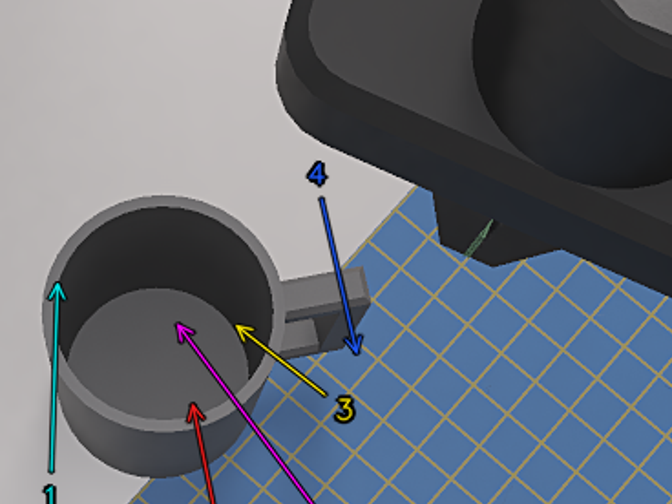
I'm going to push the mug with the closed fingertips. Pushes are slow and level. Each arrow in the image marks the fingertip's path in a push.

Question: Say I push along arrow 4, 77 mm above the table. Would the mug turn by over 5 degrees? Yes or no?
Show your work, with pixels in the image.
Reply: The push goes from [321, 199] to [356, 352].
In the image, it goes mostly down.
The center of mass is at [179, 348]. Projected to the push's height, it's at [182, 323].
The push's line passes right of the center of mass.
Pushing down, right of the center of mass, turns it clockwise.
Answer: Yes
